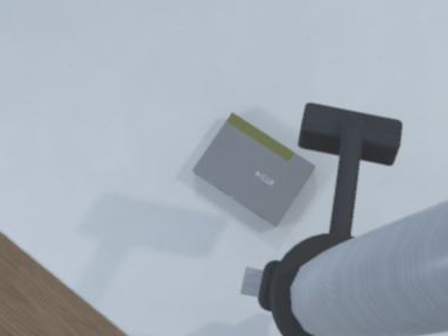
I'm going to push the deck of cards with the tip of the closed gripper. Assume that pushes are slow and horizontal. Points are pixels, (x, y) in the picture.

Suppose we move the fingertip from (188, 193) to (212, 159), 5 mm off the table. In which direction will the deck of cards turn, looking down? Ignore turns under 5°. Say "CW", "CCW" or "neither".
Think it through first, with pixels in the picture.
In the picture, it goes mostly up.
The center of mass is at (254, 169).
The push's line passes left of the center of mass.
Pushing up, left of the center of mass, turns it clockwise.
Answer: CW
